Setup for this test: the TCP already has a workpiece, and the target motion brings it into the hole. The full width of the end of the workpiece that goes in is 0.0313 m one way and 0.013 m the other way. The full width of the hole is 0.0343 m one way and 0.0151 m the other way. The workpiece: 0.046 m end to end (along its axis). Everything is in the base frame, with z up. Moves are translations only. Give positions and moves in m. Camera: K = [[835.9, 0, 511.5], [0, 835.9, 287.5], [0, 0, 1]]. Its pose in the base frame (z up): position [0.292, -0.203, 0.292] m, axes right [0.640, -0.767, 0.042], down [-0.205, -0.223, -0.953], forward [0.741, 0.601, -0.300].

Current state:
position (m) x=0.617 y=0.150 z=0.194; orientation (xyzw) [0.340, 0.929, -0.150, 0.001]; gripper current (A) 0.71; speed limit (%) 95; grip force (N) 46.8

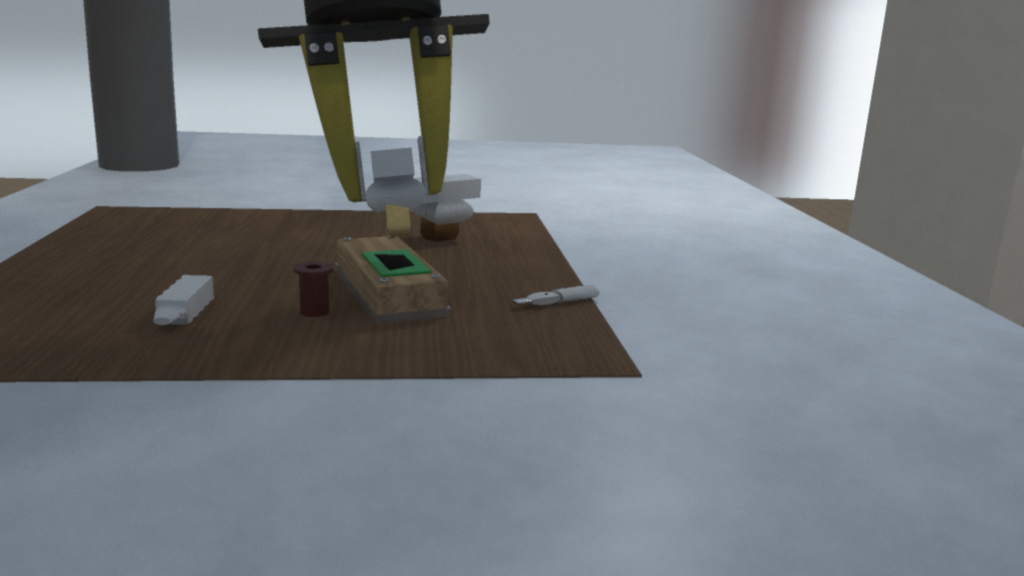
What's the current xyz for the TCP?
x=0.617 y=0.150 z=0.194
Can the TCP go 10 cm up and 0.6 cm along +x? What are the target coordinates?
x=0.623 y=0.150 z=0.294
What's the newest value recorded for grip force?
46.8 N
